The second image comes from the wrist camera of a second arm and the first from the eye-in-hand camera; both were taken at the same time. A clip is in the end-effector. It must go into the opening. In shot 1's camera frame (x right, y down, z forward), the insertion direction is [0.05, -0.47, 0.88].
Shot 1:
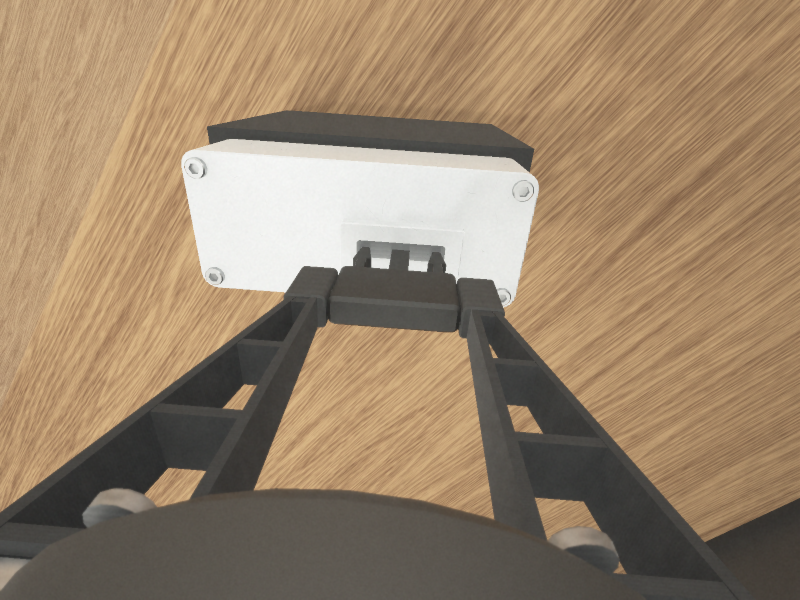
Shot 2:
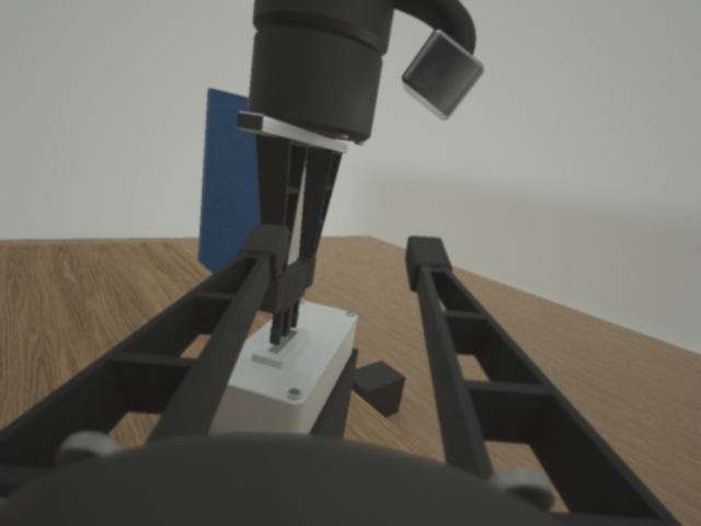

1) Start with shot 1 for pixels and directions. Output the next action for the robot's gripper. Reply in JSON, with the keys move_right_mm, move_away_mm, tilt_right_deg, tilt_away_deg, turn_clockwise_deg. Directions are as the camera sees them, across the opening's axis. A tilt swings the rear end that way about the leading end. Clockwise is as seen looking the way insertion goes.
{"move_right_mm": -0.2, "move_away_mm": -0.4, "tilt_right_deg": 0, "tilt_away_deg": 0, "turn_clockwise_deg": 0}
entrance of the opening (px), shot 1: x=400, y=251
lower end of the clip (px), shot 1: x=400, y=256
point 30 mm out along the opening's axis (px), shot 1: x=395, y=290
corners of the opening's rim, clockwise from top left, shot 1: x=356, y=239, x=445, y=246, x=443, y=262, x=356, y=256
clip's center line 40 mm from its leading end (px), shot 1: x=393, y=316
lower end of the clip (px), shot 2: x=283, y=334
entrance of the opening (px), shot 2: x=283, y=340
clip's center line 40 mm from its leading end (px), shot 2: x=292, y=267
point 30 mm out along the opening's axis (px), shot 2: x=289, y=291
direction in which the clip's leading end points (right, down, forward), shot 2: [-0.16, 0.96, 0.24]
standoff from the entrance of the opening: 3.9 mm
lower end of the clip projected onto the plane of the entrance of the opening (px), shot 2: x=283, y=340
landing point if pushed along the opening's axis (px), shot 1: x=401, y=252
